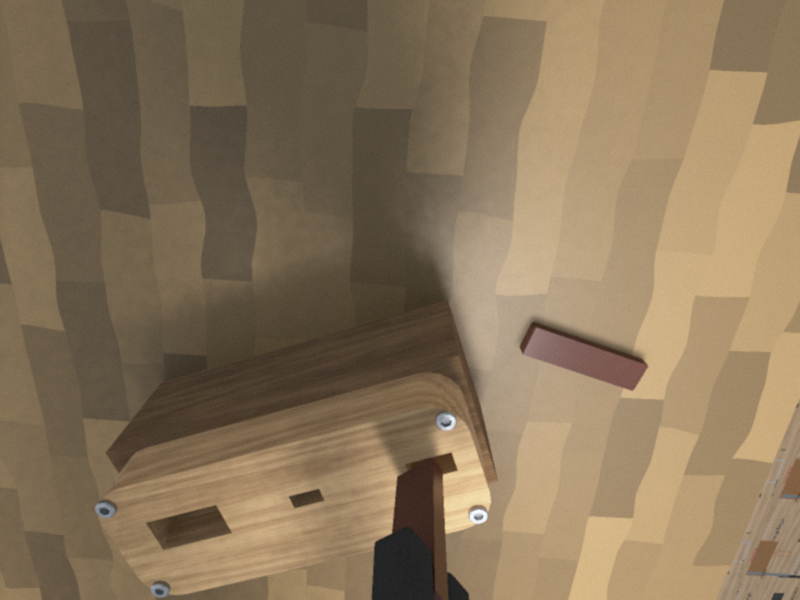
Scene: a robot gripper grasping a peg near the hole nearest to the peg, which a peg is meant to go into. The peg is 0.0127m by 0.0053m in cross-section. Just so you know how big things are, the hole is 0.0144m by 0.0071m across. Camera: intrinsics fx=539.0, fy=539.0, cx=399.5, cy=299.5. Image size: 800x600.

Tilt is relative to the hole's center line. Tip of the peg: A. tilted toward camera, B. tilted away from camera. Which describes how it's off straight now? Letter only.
B

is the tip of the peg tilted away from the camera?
yes

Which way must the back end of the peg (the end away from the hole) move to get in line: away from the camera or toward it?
Away from the camera

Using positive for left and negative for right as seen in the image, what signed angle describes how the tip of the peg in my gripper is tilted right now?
-2°

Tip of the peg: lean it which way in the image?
Left

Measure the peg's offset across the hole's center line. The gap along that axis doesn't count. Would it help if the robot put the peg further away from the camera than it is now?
No

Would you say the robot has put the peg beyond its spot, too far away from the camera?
Yes

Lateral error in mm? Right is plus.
-3.6 mm

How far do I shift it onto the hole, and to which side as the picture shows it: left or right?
3.6 mm to the right

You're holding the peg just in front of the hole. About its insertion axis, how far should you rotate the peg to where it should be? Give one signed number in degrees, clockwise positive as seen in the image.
+16°

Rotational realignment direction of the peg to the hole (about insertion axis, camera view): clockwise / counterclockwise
clockwise
